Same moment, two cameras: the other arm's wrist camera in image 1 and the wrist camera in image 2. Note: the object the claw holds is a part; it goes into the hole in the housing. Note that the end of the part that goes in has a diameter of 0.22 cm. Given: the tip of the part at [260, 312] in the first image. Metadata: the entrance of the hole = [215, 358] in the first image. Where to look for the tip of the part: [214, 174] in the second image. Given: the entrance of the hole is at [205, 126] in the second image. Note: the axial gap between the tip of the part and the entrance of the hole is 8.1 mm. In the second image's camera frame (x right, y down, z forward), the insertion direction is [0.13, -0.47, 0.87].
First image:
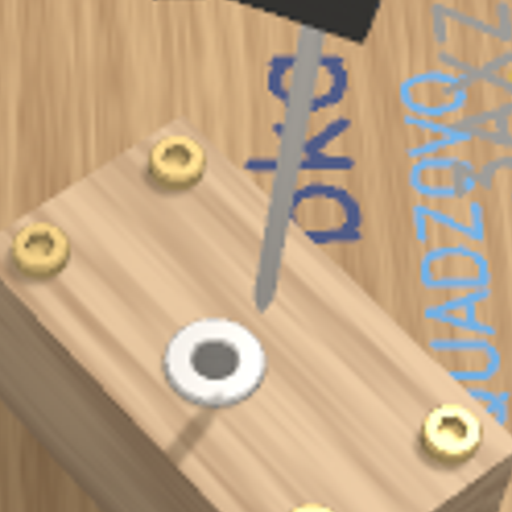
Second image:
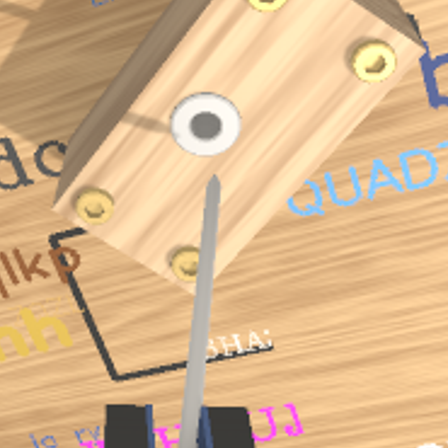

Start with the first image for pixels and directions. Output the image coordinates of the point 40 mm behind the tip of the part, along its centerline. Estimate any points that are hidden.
[306, 65]
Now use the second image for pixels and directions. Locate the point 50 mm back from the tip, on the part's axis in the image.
[191, 415]
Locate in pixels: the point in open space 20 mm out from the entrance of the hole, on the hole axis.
[207, 190]
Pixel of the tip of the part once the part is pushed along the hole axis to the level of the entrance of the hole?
[213, 149]
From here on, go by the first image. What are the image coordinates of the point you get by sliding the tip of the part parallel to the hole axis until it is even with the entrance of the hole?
[254, 357]
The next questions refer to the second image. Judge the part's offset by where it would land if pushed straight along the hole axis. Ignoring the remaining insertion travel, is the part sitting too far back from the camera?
Yes.
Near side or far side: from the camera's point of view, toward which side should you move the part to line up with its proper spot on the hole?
Near side
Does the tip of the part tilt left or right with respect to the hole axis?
Right
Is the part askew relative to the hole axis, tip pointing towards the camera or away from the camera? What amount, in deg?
Towards, 2 deg
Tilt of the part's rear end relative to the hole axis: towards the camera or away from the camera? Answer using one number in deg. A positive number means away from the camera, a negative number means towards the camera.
2
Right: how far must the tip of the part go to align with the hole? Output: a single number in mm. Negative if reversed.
-1.1
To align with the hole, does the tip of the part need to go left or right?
Left
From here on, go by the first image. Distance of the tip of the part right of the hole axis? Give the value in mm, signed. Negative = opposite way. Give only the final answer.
4.3
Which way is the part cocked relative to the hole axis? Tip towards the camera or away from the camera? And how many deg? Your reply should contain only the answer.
Away, 5 deg
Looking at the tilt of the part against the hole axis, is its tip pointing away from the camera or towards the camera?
Away
